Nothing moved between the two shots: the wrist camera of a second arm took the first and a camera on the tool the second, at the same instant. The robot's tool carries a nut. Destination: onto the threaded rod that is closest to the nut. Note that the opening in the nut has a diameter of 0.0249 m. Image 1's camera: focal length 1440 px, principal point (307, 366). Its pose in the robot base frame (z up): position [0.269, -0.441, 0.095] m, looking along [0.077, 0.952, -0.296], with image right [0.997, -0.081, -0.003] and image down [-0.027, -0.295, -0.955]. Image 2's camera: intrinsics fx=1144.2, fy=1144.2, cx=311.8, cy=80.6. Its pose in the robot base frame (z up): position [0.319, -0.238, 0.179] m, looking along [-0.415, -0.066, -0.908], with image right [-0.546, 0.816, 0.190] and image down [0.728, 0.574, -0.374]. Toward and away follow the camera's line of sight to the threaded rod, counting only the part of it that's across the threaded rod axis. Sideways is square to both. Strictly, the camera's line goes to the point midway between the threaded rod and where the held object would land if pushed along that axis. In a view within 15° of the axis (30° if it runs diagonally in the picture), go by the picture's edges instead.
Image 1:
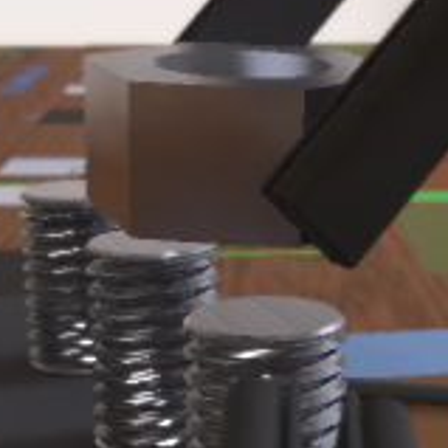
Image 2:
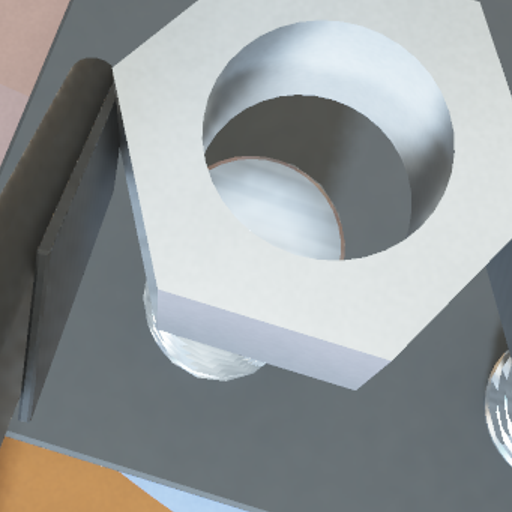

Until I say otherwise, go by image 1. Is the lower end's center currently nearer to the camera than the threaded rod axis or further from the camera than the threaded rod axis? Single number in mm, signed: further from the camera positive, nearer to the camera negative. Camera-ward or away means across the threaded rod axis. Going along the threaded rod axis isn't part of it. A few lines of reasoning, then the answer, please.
Image 1: lower end at (239, 209), threaded rod at (264, 315)
Image 2: lower end at (304, 196), threaded rod at (255, 242)
Let g be the gap along the axis, d the offset away from image 1's camera, and s the offset to the right in image 1
s ≈ -3.4 mm
In image 1 it looks 15.0 mm out along the axis: 0.97 g + 0.26 d = 15.0
In image 2 it looks 2.1 mm across the axis (right is positive): 0.99 d - 0.13 s = 2.1
Solving: g = 15.0 mm, d = 1.7 mm
Final answer: 1.7
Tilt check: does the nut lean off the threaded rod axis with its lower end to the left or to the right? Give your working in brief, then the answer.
Lower end at (239, 209)
20 mm back along its center line: (241, 66)
If it were straight, that would be at (236, 65)
The difference has a component of 4.9 px to the right
At about 7.31 px/mm, that's 4.9 / 7.31 = 0.7 mm
Its top leans asin(0.7 / 20) = 2° that way, so its lower end points to the left
Final answer: left
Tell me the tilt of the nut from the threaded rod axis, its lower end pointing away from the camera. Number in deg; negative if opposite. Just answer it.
3
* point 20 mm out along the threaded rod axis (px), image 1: (262, 176)
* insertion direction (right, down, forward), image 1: [0.00, 0.96, 0.30]
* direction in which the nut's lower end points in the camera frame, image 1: [-0.03, 0.94, 0.34]
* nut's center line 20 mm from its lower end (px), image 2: (329, 136)
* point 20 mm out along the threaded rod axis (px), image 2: (282, 196)
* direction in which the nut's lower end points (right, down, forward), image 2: [-0.13, 0.38, 0.92]
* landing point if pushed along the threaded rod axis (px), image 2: (282, 230)
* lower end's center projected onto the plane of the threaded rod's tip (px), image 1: (241, 312)
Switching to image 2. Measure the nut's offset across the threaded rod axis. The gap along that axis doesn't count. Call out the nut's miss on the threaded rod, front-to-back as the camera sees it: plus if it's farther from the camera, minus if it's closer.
+3.2 mm
